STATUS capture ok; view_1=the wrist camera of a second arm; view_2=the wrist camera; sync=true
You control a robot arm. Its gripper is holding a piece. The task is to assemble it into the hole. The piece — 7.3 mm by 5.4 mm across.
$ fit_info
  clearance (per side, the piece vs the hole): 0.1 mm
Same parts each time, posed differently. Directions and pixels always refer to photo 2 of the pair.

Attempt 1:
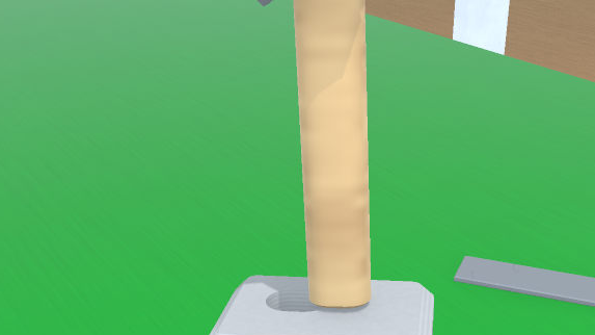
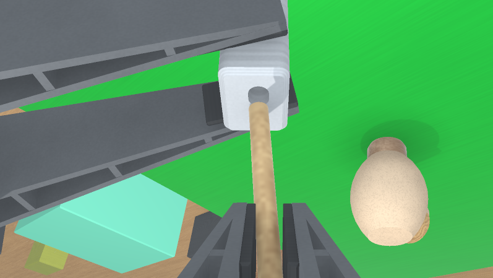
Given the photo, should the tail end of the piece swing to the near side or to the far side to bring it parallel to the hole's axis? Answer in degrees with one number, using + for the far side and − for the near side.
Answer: 1.6
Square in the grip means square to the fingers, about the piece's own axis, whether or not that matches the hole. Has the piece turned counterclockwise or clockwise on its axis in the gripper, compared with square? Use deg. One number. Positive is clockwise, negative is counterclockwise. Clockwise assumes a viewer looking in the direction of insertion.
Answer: -0.1
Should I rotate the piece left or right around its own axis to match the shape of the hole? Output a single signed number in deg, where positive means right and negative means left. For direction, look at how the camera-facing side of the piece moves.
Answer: 0.0
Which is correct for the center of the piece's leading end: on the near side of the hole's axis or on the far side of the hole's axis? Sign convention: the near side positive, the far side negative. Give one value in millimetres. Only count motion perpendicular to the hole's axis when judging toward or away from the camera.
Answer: -5
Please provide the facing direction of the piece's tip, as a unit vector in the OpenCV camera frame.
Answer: [-0.07, -0.82, 0.57]
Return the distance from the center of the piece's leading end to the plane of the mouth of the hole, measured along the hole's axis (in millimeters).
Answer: 0 mm

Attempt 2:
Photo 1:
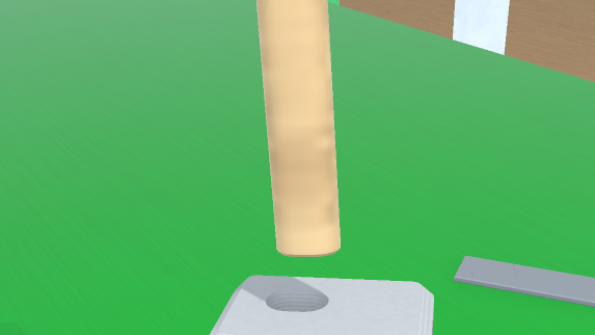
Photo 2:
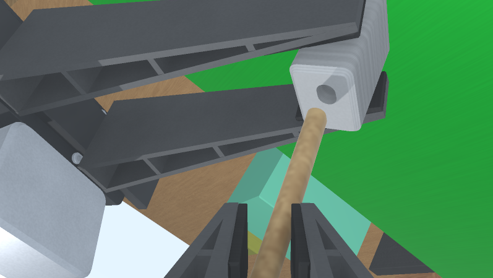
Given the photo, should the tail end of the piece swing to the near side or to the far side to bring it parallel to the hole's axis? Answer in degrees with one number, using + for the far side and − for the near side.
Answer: 5.0
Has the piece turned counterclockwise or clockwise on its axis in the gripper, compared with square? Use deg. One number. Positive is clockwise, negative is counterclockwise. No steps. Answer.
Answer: -11.4
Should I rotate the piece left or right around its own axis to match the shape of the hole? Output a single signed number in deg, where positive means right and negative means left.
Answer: -2.7
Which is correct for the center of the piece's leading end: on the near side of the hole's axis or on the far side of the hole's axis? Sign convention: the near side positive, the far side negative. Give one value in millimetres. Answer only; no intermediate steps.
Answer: -2
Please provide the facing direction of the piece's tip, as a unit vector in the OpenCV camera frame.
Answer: [0.28, -0.77, 0.57]
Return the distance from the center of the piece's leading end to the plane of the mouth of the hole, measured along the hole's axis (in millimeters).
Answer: 7 mm

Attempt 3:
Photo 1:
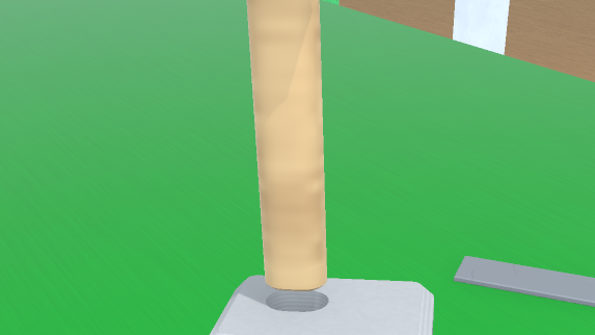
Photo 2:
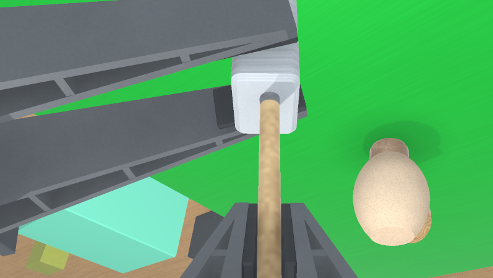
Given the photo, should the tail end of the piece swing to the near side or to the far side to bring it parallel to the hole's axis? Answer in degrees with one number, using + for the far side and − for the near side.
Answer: 0.0
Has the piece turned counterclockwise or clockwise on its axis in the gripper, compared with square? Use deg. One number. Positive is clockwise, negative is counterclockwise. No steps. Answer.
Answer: 0.0
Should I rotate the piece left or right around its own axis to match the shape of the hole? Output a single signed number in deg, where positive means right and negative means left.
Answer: 0.0
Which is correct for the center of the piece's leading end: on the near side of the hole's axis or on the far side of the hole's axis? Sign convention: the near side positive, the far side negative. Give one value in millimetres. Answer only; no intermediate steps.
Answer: 0
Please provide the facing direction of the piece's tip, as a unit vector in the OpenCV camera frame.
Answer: [-0.01, -0.83, 0.55]
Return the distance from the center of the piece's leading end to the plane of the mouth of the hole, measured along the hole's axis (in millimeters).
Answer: 2 mm

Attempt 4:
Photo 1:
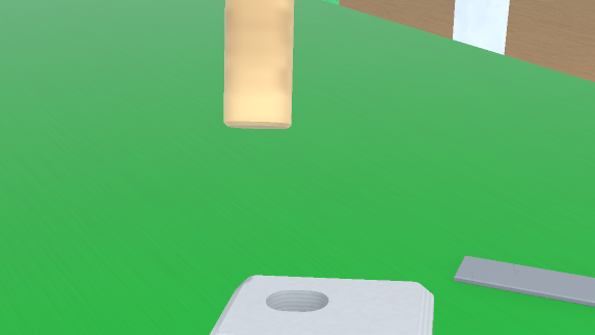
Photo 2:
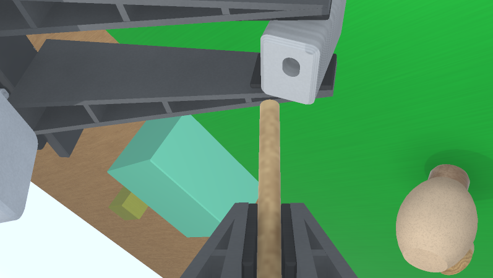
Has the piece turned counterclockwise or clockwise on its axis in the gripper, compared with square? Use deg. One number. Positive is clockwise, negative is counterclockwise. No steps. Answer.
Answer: 0.0
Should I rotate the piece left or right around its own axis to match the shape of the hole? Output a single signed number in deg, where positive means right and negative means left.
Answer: 0.0
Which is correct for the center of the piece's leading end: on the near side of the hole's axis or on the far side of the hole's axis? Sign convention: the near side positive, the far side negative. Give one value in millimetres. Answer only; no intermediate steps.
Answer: 3
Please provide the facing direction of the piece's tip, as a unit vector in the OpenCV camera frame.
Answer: [-0.01, -0.83, 0.55]
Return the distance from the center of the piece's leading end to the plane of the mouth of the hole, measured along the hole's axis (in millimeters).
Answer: 21 mm

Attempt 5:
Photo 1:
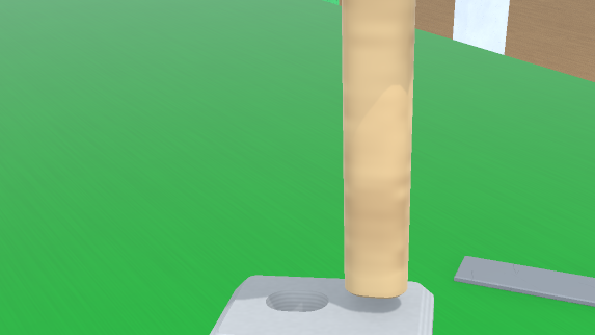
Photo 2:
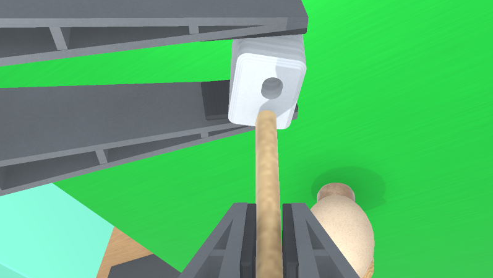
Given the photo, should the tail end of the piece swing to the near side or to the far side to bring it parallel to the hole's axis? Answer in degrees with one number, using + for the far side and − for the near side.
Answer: -0.3
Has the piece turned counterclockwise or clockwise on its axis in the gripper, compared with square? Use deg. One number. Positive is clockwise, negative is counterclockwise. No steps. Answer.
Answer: 14.5
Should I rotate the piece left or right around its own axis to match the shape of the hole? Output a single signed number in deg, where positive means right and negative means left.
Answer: -4.1
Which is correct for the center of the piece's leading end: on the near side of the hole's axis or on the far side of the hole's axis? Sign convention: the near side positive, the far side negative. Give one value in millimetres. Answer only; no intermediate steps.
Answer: -9
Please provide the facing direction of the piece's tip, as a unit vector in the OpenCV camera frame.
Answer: [-0.03, -0.76, 0.65]
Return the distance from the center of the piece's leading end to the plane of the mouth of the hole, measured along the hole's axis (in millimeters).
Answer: 2 mm

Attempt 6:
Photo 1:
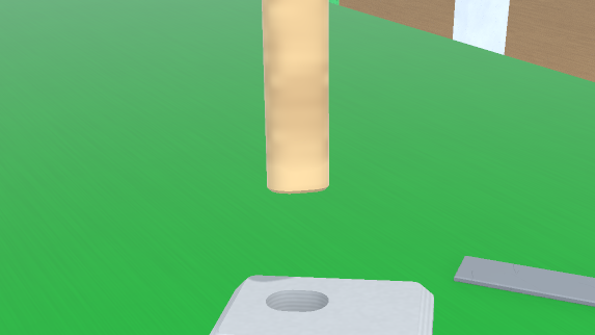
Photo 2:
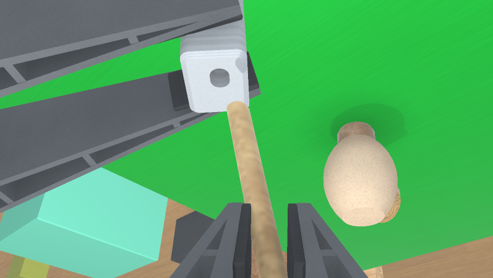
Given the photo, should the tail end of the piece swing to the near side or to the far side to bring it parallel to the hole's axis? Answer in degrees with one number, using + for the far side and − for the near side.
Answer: 0.1
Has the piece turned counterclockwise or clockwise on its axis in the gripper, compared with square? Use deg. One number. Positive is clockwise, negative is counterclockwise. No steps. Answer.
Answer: -27.8
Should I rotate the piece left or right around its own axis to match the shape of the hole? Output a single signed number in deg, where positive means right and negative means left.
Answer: 27.8
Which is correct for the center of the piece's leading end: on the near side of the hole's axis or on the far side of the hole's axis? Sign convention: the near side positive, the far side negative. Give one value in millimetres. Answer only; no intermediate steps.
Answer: 0
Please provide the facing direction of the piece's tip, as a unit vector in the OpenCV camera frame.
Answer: [-0.20, -0.82, 0.53]
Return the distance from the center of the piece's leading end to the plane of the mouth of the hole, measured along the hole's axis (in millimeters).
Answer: 12 mm
